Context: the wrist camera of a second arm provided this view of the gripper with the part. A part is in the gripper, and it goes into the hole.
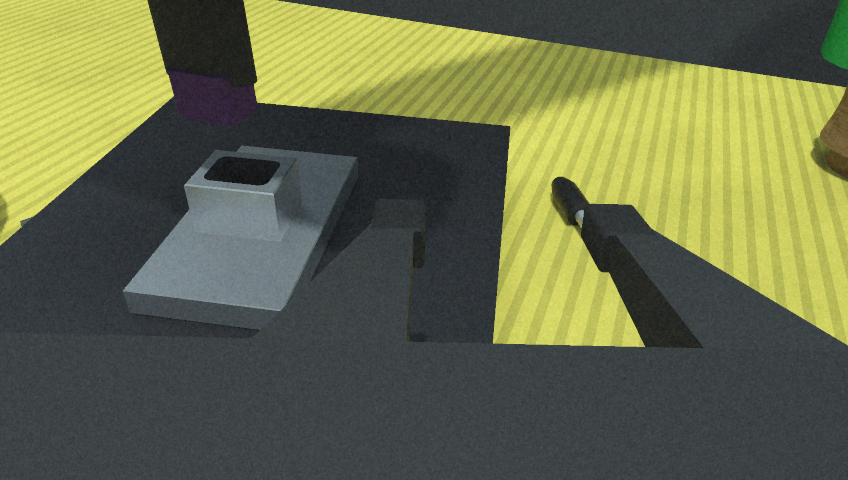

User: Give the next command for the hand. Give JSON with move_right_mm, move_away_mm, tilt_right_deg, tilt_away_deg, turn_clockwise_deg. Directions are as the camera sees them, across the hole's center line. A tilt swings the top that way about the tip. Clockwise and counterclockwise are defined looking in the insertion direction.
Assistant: {"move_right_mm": 3.7, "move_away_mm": -4.7, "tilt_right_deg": 2, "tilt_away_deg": -1, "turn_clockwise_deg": -14}
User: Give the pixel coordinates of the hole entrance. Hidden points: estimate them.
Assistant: [242, 170]
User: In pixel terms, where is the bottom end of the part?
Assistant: [219, 112]
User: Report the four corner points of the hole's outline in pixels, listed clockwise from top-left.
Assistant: [220, 155], [282, 161], [266, 186], [200, 179]
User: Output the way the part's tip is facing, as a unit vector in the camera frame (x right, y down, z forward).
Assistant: [0.01, 0.81, 0.59]
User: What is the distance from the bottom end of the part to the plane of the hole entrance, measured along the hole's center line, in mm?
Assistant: 16.7
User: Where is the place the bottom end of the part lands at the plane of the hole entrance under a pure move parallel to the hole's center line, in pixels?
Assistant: [228, 164]
